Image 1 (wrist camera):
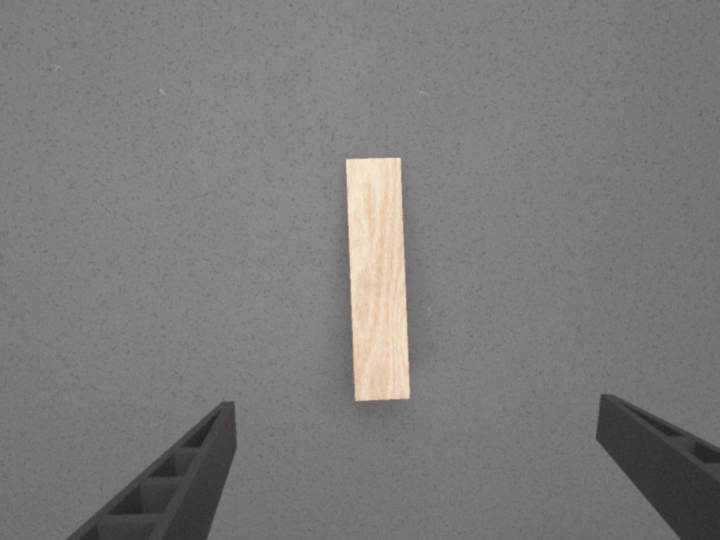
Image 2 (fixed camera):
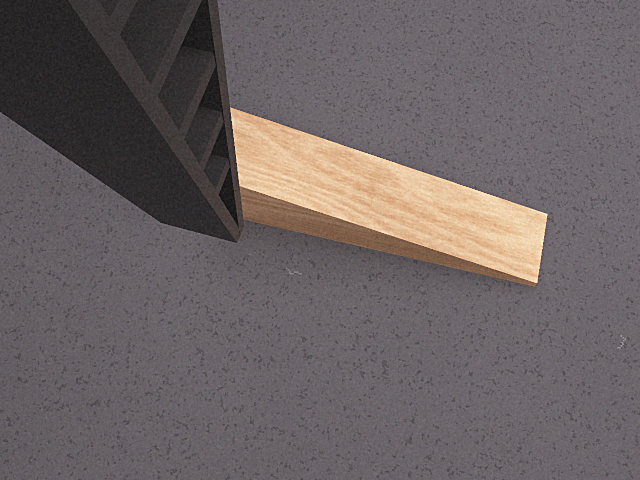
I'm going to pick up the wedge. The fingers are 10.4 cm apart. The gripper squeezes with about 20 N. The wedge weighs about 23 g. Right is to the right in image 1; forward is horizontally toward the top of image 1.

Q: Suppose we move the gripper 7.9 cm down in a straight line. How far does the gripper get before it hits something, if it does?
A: All the way
